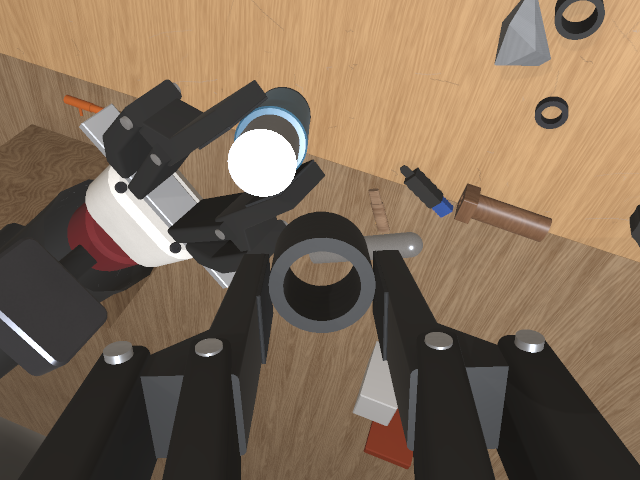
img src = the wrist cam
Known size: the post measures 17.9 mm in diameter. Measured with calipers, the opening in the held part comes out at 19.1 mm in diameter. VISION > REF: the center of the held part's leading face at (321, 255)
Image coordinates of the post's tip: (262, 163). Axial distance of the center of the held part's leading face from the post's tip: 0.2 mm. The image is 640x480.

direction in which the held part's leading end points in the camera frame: [-0.01, -0.37, 0.93]
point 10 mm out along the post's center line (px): (257, 173)
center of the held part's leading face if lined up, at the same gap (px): (262, 163)
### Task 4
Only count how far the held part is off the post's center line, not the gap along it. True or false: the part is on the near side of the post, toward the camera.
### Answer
False
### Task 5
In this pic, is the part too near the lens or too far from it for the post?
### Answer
Too far
